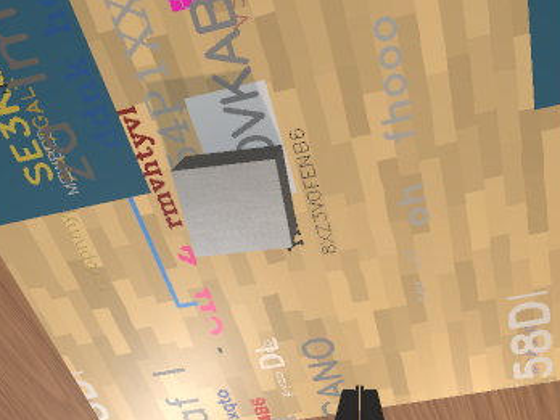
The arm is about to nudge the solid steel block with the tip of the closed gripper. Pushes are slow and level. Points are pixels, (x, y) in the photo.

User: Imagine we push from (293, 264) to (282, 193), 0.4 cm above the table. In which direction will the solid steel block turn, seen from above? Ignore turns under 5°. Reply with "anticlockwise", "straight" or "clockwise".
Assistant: anticlockwise
